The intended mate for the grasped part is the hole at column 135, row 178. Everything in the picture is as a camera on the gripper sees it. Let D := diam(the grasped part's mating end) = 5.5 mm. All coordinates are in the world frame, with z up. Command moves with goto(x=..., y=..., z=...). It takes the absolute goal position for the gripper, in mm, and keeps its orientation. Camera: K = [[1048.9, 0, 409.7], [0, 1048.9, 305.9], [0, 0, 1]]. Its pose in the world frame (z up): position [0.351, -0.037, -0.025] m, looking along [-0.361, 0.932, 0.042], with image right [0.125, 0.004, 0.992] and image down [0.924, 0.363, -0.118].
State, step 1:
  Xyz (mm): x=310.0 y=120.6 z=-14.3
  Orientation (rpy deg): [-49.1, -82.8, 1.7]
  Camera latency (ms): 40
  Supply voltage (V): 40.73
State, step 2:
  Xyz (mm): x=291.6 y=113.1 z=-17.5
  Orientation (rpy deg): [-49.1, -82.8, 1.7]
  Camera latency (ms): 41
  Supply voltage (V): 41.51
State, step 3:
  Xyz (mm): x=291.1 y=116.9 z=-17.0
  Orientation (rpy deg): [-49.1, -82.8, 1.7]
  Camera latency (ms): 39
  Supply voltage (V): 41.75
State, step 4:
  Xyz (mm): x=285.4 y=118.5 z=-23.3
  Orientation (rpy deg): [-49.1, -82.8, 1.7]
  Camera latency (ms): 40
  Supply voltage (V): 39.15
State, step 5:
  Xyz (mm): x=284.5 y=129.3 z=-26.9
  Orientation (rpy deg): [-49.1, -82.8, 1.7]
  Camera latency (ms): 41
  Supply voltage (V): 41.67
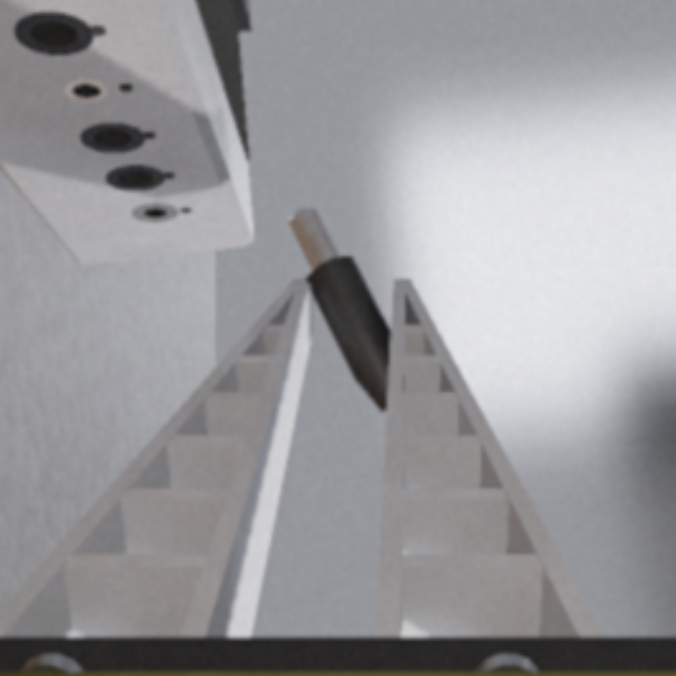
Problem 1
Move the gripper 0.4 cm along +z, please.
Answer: goto(x=284.5, y=129.3, z=-22.9)

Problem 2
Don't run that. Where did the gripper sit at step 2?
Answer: x=291.6 y=113.1 z=-17.5

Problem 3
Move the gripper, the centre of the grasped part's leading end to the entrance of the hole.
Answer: goto(x=274.4, y=128.8, z=-54.7)
